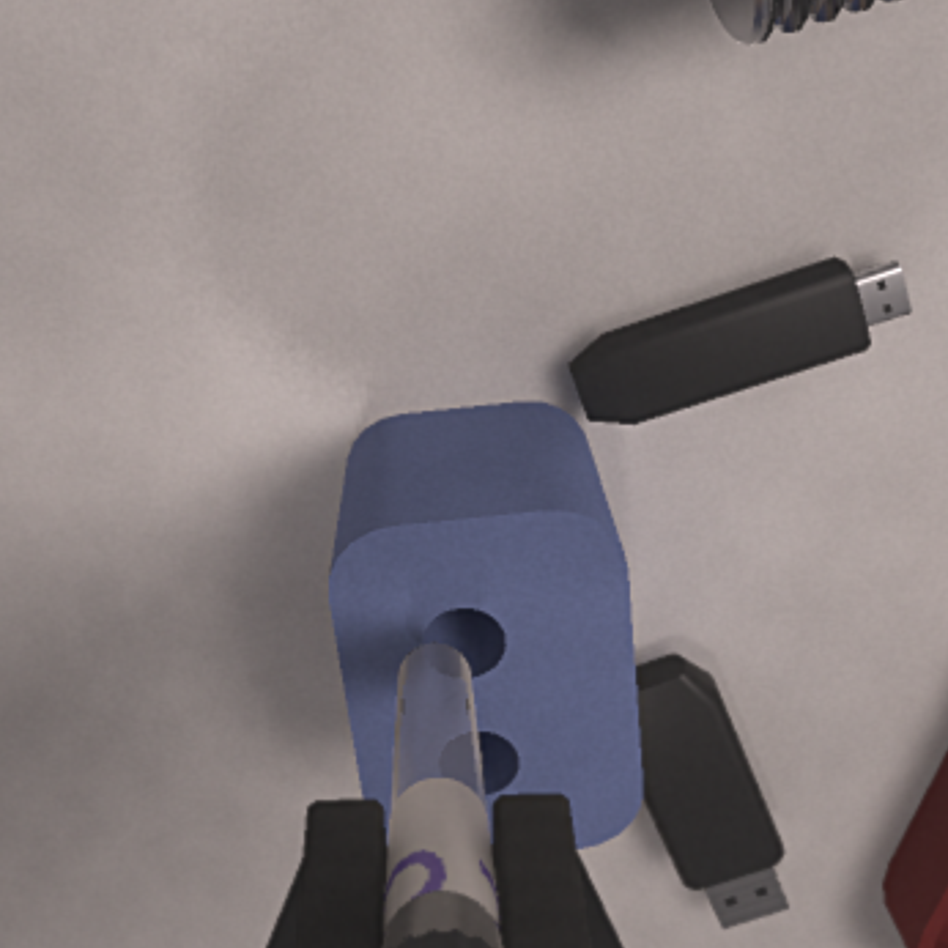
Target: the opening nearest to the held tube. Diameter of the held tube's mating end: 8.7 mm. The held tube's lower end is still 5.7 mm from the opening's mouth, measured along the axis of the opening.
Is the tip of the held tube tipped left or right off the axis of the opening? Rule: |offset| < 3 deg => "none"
none
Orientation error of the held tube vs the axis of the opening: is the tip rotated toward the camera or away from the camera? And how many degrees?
17 deg away
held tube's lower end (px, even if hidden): [434, 676]
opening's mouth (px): [464, 643]
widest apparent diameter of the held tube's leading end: 67 px
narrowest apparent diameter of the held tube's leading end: 65 px
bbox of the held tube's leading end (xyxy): [401, 643, 467, 709]
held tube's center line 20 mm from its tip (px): [437, 772]
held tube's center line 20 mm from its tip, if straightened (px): [436, 827]
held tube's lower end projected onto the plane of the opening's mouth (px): [434, 642]
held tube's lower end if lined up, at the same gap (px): [466, 677]
